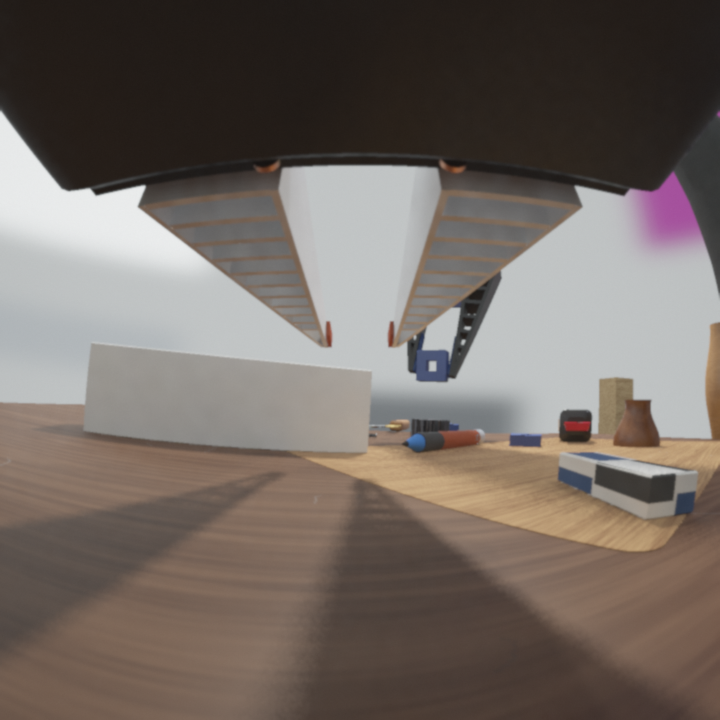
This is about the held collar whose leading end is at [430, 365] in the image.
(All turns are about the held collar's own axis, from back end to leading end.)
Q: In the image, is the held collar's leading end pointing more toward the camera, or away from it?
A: Toward
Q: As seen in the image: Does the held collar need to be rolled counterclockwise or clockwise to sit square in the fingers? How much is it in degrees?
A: Clockwise, 6.4 degrees
